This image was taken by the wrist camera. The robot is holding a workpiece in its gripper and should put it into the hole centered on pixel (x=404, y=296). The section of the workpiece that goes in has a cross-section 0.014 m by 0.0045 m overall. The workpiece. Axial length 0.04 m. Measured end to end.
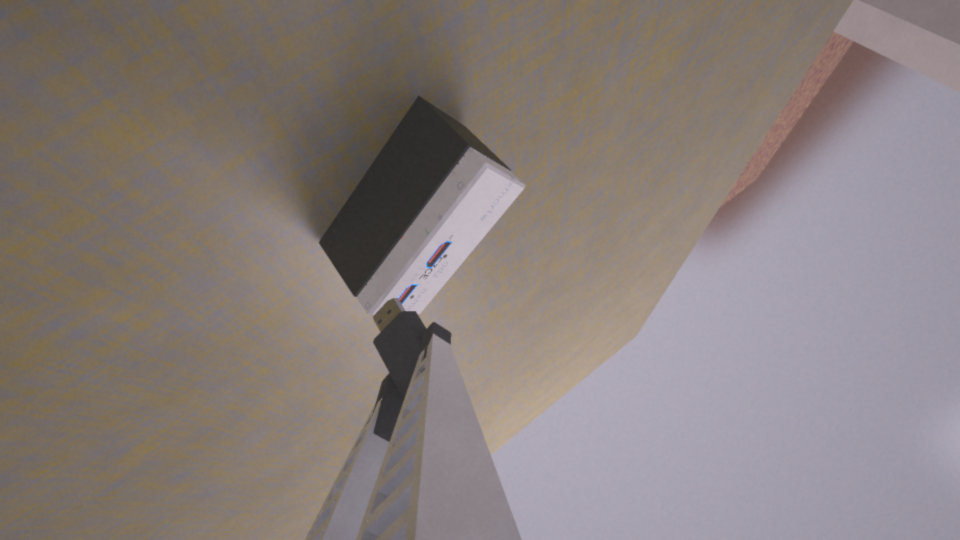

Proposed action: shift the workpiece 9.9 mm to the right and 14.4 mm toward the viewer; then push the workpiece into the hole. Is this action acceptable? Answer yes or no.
No. That move goes the wrong way. Swing the workpiece's tail end 4° to the right and 3° toward the viewer, pivoting on its leading end. Move the workpiece 9.9 mm to the right and 14.4 mm away from the viewer. Then slide it straight in.
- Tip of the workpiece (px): (383, 308)
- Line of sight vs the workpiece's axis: 64°
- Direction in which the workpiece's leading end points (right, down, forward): [-0.54, -0.75, 0.39]
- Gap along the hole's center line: 7.1 mm
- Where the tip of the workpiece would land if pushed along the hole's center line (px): (375, 296)
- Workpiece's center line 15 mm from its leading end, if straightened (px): (402, 335)
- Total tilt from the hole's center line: 5°
